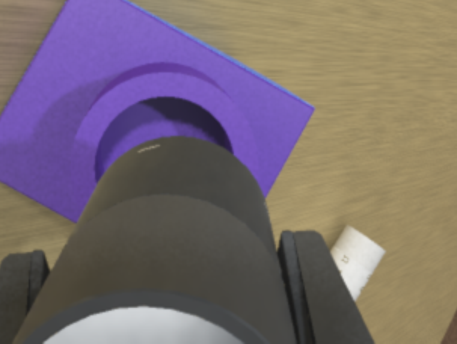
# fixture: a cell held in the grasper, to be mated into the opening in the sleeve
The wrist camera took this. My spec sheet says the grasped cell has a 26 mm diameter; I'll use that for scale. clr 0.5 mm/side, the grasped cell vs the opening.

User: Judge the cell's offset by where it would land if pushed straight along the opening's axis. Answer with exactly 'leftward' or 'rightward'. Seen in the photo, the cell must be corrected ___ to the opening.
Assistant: leftward
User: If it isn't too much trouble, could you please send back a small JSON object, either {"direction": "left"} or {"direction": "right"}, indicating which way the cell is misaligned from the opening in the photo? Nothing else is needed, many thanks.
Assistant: {"direction": "right"}
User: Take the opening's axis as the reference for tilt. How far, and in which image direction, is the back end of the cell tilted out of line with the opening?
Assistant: 5.2° to the left
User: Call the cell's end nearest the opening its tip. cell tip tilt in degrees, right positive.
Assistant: 5.2
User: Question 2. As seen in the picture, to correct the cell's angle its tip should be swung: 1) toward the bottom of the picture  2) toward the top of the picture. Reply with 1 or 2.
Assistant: 1
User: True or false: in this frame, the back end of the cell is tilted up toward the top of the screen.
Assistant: False
